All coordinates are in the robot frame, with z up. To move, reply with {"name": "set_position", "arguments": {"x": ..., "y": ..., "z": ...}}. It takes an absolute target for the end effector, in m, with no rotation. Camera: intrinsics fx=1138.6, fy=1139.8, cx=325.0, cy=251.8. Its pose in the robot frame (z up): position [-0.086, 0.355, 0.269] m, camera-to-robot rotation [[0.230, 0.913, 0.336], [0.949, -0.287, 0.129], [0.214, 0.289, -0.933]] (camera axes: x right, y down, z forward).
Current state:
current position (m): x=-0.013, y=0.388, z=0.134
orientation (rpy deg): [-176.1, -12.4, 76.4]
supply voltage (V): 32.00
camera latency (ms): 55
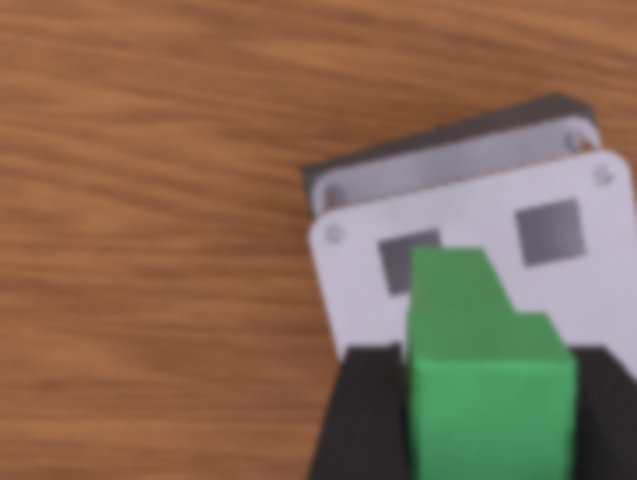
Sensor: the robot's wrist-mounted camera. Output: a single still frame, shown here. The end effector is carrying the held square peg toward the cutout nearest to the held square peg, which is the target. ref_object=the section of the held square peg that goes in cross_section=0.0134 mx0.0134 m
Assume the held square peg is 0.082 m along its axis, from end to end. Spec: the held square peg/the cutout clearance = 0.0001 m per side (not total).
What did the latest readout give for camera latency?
55 ms
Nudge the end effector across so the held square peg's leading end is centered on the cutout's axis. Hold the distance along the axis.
{"name": "set_position", "arguments": {"x": -0.005, "y": 0.383, "z": 0.133}}
